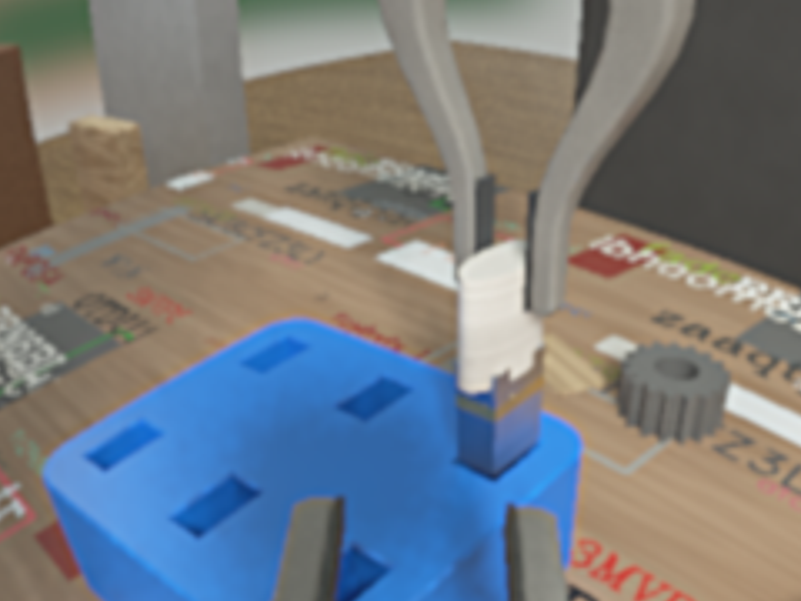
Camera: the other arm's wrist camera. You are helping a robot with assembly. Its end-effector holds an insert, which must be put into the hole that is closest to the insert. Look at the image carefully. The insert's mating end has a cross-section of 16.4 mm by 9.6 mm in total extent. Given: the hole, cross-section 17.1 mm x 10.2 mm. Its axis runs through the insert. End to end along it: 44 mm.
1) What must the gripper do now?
It's lined up and straight, so push it straight in.
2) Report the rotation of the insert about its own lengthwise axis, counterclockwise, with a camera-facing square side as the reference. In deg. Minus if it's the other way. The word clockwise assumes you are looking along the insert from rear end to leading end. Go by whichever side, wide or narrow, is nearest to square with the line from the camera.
-35.5
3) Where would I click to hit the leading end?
[499, 450]
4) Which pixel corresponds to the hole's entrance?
[499, 451]
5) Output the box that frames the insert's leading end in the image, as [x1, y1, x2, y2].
[459, 426, 537, 477]
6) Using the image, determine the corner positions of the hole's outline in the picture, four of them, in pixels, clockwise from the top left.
[454, 461], [503, 424], [541, 441], [494, 480]
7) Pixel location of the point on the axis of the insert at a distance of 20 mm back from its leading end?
[501, 369]
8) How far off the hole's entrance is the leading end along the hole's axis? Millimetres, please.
0.2 mm
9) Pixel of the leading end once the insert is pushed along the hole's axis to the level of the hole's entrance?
[499, 451]
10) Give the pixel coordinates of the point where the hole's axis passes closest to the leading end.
[499, 450]
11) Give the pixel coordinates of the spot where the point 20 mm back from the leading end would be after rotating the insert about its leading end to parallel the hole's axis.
[501, 369]
